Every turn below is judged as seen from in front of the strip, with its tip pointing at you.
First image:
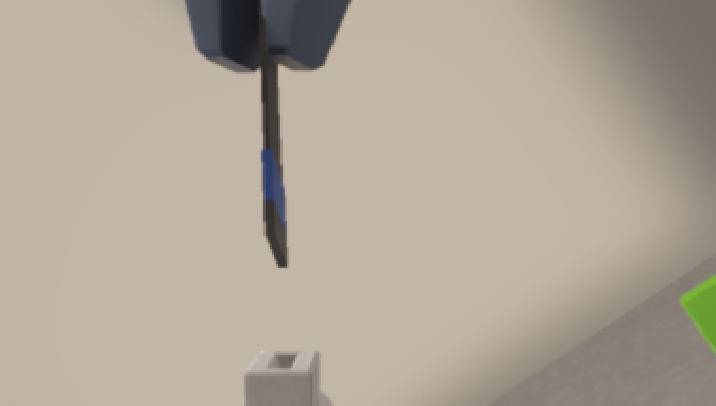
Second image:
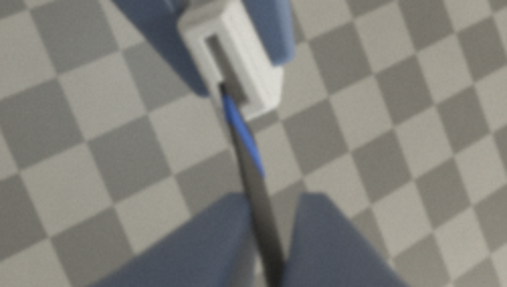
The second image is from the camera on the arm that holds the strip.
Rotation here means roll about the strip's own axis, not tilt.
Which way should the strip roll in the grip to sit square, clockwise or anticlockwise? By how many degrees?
Anticlockwise, 19°

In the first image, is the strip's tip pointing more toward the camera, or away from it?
Toward
